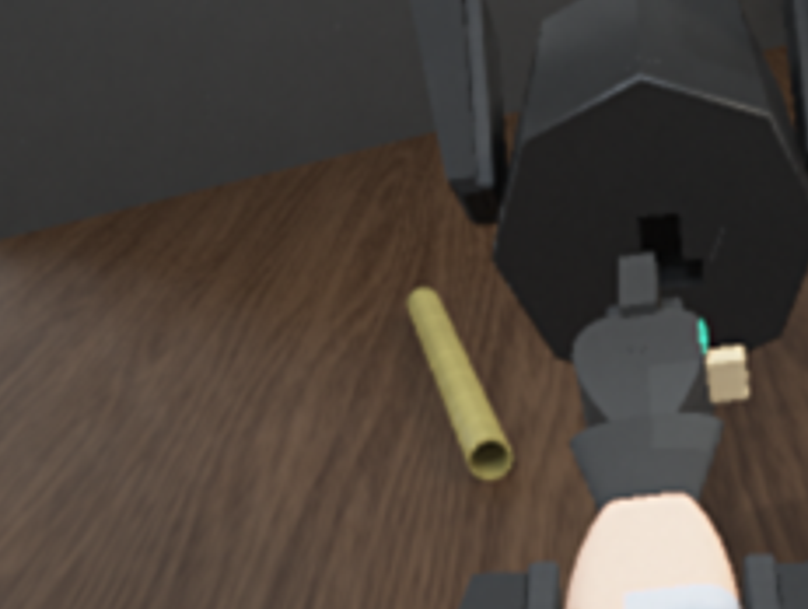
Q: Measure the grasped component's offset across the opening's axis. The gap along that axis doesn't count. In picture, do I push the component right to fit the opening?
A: Yes
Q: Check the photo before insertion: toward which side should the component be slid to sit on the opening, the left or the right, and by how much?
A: The right, 3 mm
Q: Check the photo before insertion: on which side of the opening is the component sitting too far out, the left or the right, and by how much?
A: The left, 3 mm
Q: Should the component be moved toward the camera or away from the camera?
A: away from the camera
